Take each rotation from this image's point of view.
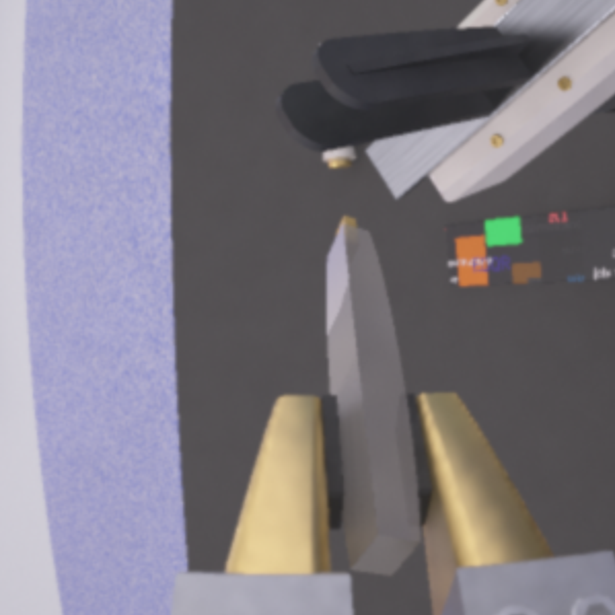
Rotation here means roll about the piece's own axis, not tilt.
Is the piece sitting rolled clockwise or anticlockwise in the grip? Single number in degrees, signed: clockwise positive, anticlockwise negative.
19.6
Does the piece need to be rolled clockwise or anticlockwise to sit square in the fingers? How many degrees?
19.6° anticlockwise
